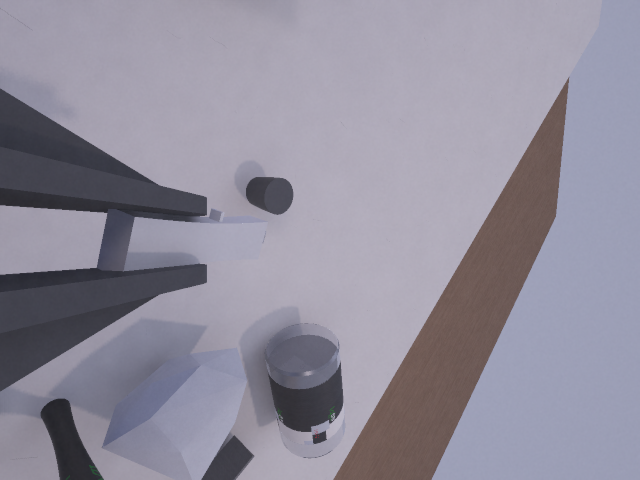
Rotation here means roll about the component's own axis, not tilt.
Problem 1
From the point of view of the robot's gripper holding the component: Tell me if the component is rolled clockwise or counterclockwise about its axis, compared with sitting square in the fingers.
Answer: Clockwise
